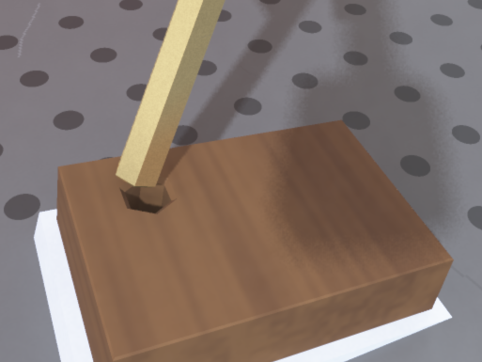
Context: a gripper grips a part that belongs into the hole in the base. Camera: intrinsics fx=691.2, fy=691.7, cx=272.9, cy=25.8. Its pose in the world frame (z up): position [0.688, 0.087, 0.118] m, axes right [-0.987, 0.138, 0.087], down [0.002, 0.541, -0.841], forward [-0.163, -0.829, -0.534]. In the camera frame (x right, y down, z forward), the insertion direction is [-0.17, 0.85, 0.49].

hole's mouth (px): (148, 192)
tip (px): (135, 177)
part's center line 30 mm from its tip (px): (189, 32)
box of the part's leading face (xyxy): [117, 168, 152, 187]
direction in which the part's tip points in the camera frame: [-0.36, 0.92, 0.18]
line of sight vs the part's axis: 65 degrees
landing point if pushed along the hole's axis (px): (134, 187)

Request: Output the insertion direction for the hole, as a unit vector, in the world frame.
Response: [0.09, 0.03, -1.00]

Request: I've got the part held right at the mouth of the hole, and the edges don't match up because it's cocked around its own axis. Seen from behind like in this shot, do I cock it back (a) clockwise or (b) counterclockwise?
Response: b

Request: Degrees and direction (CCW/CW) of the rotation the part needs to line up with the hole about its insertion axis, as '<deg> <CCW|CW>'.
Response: 24 CCW

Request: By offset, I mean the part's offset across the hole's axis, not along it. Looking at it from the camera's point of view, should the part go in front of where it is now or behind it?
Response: front

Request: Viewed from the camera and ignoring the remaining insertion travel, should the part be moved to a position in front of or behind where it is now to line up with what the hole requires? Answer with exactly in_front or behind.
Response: in_front

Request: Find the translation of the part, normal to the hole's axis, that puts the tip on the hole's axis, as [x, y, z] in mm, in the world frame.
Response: [-2.6, 1.4, -0.2]

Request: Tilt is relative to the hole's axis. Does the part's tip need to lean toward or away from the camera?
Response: It needs to lean away from the camera.

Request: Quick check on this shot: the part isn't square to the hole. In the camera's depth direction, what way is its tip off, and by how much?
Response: Toward the camera, 17°

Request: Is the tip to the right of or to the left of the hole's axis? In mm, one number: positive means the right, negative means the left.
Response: -2.7

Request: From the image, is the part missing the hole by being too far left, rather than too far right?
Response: Yes

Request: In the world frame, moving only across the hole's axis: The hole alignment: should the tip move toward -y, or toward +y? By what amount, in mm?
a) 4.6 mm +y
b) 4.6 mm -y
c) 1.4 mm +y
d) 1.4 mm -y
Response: c
